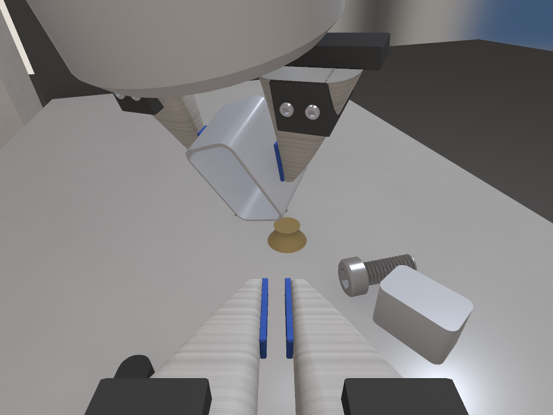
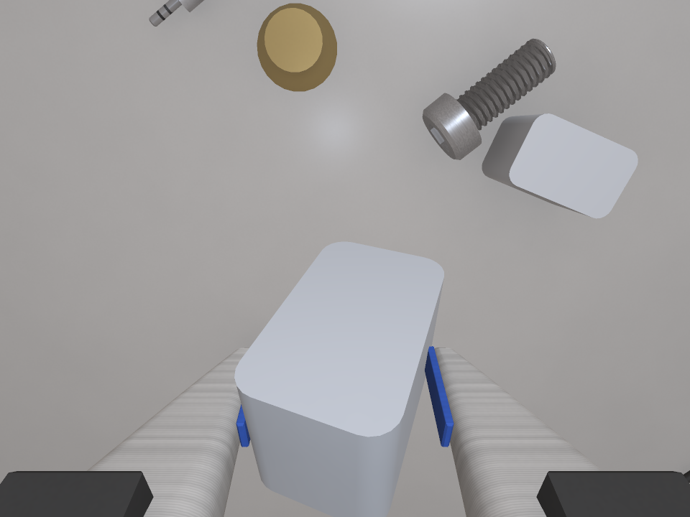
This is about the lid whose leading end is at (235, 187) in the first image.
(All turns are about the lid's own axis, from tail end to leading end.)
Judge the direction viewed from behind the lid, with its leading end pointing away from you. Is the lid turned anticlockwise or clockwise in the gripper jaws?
Clockwise
